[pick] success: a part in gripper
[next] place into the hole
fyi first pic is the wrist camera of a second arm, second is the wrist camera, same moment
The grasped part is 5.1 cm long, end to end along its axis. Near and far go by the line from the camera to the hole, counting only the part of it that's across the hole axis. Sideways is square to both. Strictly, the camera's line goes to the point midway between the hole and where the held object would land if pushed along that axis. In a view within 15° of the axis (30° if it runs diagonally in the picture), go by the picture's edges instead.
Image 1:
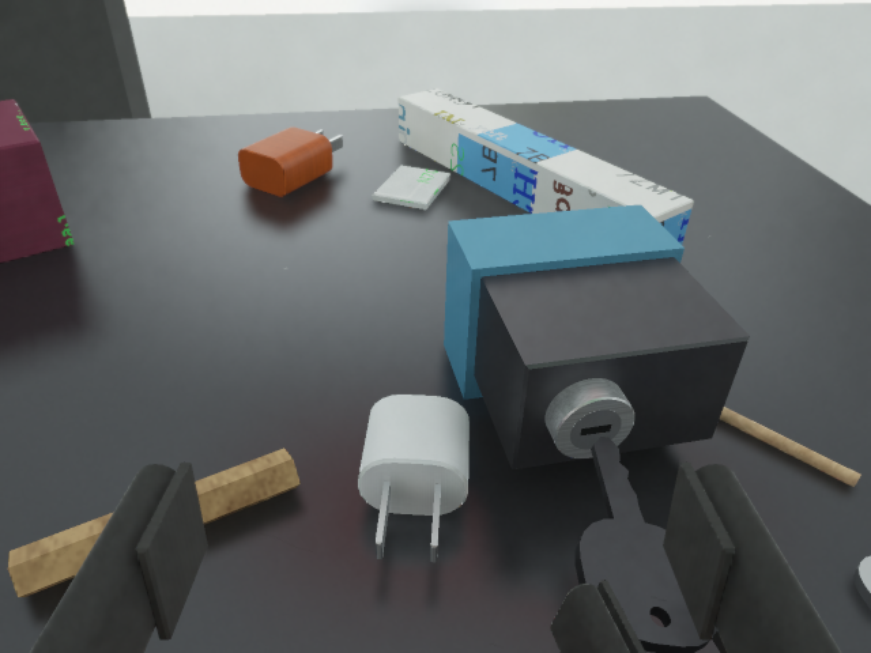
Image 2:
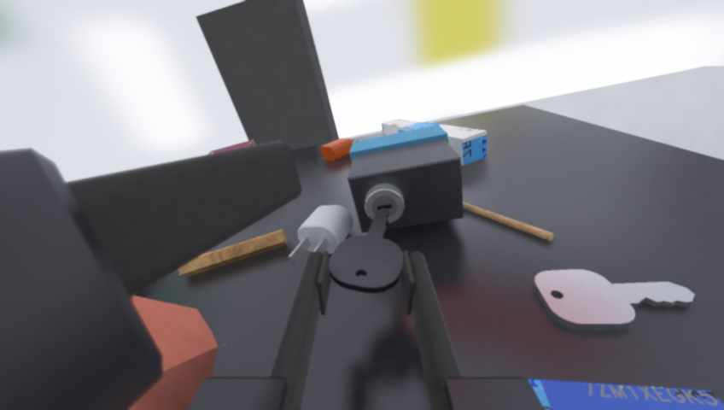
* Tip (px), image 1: (603, 439)
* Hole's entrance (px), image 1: (595, 430)
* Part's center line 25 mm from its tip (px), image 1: (629, 527)
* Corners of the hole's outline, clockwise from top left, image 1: (581, 428), (611, 424), (609, 431), (579, 435)
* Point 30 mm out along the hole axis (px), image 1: (653, 532)
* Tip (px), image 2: (385, 209)
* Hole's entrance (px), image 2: (384, 207)
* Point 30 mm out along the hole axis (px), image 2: (385, 242)
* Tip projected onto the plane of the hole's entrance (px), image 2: (384, 206)
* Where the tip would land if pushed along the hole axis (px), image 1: (597, 428)
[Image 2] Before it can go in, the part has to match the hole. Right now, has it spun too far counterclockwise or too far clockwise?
clockwise
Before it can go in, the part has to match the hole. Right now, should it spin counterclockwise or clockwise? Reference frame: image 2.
counterclockwise
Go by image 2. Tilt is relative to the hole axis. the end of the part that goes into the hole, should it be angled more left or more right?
left
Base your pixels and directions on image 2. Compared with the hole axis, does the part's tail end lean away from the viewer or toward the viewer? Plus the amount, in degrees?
2 deg away
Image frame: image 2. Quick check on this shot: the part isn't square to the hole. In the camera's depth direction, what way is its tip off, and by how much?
Toward the camera, 2°
